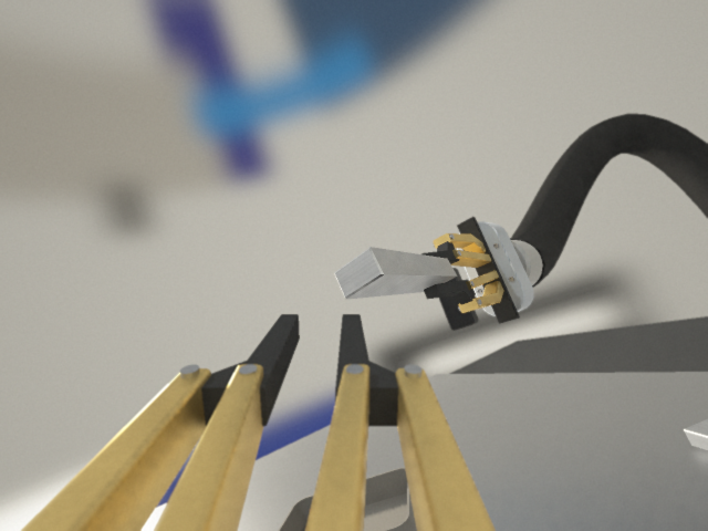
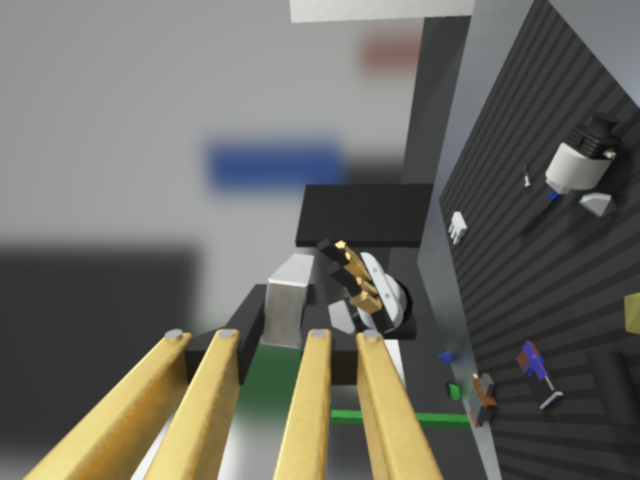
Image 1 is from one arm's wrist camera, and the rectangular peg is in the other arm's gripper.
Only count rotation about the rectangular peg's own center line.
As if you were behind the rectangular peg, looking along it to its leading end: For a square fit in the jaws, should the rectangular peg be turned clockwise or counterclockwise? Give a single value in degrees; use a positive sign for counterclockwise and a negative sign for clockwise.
7.4

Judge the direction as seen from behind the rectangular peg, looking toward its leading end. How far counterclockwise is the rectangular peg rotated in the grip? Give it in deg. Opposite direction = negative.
-7.4

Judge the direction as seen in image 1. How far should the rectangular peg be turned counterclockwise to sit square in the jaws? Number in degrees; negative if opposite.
-7.4
